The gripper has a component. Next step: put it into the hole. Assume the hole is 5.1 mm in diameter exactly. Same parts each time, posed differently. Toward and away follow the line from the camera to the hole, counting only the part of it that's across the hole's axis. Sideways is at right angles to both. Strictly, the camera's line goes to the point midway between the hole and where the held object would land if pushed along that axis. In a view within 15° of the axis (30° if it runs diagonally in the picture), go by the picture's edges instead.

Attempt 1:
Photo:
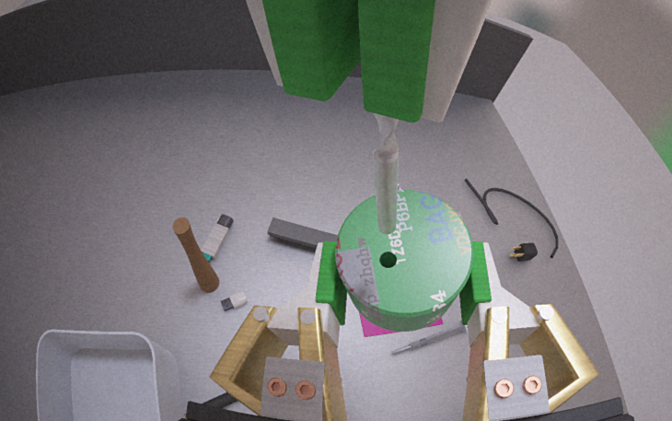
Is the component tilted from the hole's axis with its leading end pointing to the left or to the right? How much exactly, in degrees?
0.0°

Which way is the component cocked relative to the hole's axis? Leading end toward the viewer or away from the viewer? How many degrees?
0.0°

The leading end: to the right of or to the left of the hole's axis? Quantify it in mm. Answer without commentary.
0.0 mm

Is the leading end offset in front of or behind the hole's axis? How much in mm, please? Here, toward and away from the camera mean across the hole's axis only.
0.0 mm
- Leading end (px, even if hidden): (387, 227)

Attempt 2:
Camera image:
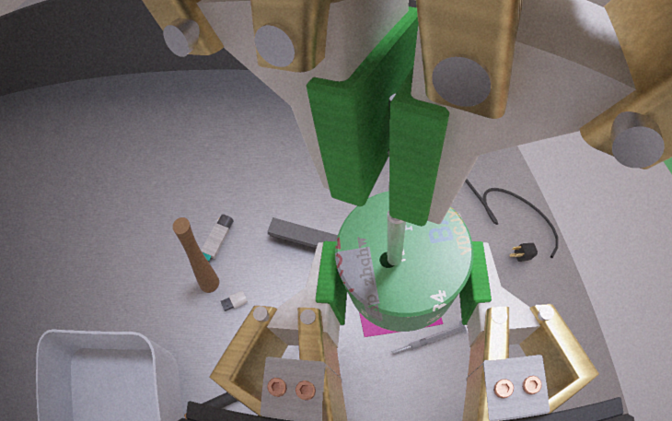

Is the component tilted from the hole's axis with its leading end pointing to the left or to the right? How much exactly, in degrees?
Left, 0.6°

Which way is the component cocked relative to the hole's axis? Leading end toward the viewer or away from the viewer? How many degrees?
Away, 0.7°

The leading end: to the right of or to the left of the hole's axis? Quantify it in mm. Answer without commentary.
Right, 1.9 mm

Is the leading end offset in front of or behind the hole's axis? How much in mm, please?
Behind, 0.1 mm
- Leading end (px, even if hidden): (394, 259)

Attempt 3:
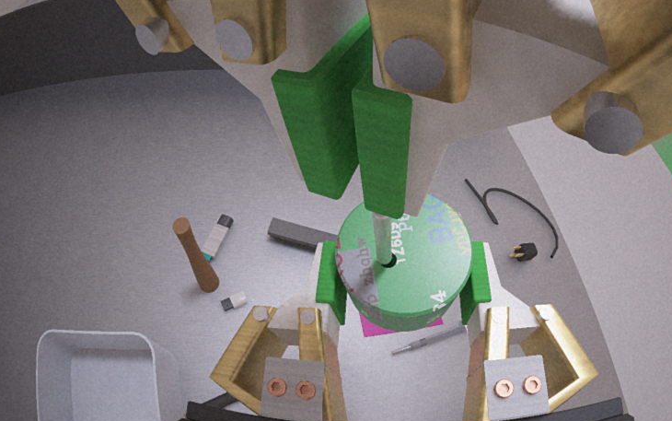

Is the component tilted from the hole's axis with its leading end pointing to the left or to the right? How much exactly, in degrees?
0.0°

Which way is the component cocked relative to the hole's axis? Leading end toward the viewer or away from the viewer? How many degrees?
0.0°

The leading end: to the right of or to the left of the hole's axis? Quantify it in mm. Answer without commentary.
Left, 1.1 mm

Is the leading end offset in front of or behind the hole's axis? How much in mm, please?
In front, 0.1 mm
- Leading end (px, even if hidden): (384, 257)

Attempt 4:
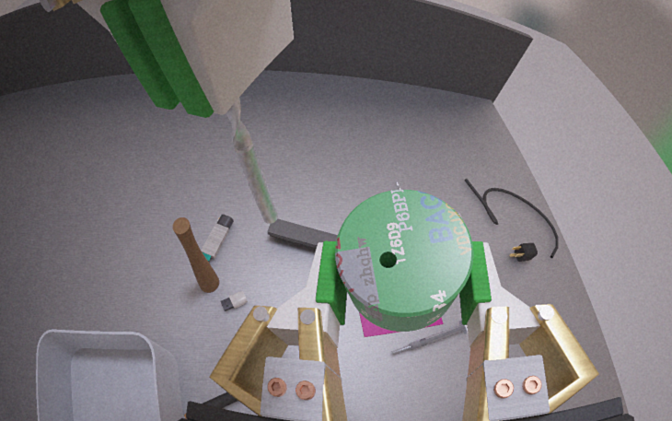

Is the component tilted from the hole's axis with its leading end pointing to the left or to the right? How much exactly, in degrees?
Left, 5.0°

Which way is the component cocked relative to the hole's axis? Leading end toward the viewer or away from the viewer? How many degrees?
Toward, 4.2°

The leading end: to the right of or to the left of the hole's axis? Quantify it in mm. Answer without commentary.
Left, 26.4 mm

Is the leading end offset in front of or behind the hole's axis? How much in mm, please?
Behind, 18.7 mm
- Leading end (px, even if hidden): (271, 217)
